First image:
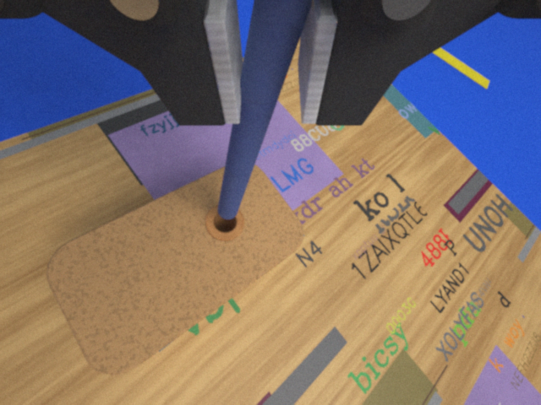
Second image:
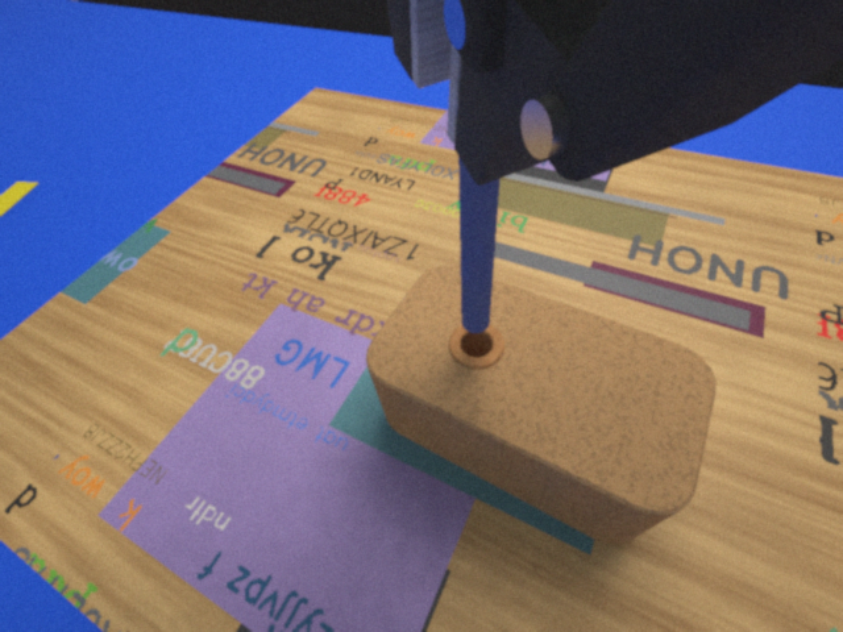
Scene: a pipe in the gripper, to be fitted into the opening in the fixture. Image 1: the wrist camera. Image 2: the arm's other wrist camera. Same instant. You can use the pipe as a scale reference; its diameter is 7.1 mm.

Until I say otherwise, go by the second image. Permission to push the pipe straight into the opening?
Yes. It's lined up and straight, so slide it straight in.
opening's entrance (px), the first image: (225, 221)
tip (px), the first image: (227, 210)
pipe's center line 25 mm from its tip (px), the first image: (236, 175)
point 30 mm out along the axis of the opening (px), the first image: (234, 186)
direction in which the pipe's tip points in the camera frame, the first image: [-0.24, 0.40, 0.89]
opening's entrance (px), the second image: (476, 342)
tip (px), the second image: (475, 321)
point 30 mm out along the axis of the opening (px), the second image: (478, 266)
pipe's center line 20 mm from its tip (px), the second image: (477, 267)
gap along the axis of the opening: 10.2 mm
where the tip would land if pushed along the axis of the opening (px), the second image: (475, 343)
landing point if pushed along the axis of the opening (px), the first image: (225, 219)
